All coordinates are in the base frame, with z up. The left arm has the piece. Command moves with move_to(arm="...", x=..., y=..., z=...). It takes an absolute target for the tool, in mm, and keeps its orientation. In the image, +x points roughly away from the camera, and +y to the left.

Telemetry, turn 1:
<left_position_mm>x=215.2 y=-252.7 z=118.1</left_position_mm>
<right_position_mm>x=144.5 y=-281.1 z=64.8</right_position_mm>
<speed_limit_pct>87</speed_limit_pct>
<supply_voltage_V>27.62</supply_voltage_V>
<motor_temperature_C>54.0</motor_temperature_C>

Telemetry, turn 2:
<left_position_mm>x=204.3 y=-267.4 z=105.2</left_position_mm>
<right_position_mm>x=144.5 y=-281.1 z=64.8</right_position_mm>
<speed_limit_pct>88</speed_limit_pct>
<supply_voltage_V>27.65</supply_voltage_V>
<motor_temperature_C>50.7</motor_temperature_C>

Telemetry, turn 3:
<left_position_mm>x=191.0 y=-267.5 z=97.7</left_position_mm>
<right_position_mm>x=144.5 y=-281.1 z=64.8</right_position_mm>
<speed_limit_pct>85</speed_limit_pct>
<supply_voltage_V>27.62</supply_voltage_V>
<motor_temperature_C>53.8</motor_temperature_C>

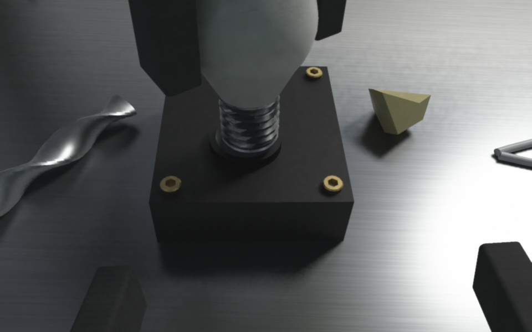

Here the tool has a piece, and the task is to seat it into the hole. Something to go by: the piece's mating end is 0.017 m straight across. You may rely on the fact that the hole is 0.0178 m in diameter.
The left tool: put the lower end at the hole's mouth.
move_to(arm="left", x=193.0, y=-266.2, z=95.8)

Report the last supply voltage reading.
27.62 V

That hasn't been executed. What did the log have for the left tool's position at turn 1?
x=215.2 y=-252.7 z=118.1
